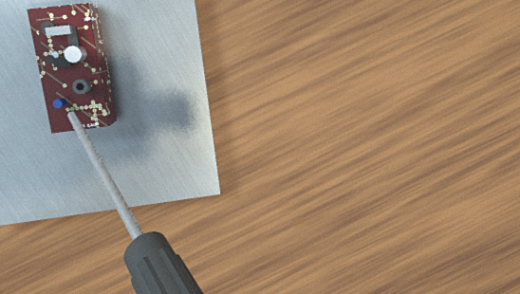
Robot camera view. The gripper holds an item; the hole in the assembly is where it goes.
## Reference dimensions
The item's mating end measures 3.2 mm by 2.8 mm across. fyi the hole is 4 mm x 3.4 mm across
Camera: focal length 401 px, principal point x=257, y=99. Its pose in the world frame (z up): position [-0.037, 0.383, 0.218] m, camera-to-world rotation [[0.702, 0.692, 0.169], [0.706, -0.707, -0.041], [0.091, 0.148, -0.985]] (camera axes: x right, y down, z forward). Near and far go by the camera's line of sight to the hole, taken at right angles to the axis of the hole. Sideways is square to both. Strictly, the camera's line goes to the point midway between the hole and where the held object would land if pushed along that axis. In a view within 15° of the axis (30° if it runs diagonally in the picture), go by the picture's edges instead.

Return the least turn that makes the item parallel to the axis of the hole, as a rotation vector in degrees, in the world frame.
[9, -34, 0]

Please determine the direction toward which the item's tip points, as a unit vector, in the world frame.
[-0.55, -0.15, -0.82]

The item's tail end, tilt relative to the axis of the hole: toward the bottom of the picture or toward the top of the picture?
down

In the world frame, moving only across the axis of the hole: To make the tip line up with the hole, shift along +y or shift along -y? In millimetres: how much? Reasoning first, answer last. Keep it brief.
Move toward the bottom of the picture ≈ -9.6 mm, along [0.93, -0.38, 0.00]
Move to the far side ≈ -1.4 mm, along [-0.38, -0.93, 0.00]
y: -9.6 × -0.38 + -1.4 × -0.93 = 4.9 mm
=> 4.9 mm +y

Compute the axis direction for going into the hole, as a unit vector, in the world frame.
[0.00, 0.00, -1.00]

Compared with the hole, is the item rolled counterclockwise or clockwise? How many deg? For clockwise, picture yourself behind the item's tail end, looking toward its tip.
Hard to tell from this view: somewhere between 13 deg clockwise and 20 deg counterclockwise. A closer look or another angle would help.

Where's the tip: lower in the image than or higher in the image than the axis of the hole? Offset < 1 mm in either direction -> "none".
lower

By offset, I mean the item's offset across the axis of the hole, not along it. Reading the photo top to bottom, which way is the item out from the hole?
Toward the bottom
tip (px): x=71, y=114
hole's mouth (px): x=80, y=86
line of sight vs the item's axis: 28 deg
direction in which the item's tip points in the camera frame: [-0.57, -0.40, 0.72]
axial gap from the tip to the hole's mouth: 19.1 mm
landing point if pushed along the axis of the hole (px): x=86, y=106
